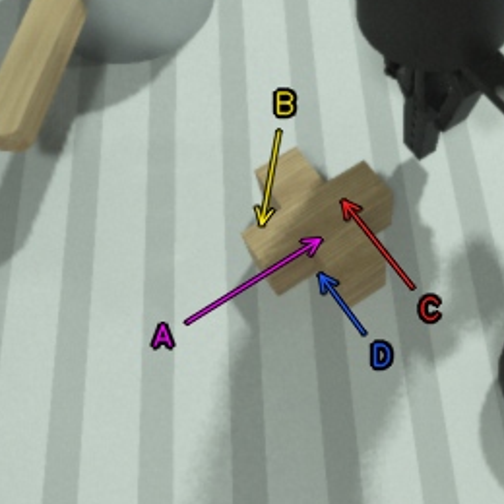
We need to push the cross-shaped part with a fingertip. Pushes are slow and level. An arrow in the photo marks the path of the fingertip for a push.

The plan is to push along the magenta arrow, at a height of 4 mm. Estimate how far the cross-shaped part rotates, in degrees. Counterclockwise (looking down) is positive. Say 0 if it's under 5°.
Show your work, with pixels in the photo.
The push goes from (186, 322) to (319, 239).
In the photo, it goes mostly right.
The center of mass is at (320, 228). Projected to the push's height, it's at (322, 239).
The push's line passes through the center of mass.
Pushing right, through the center of mass, slides it with almost no turn.
Answer: 0
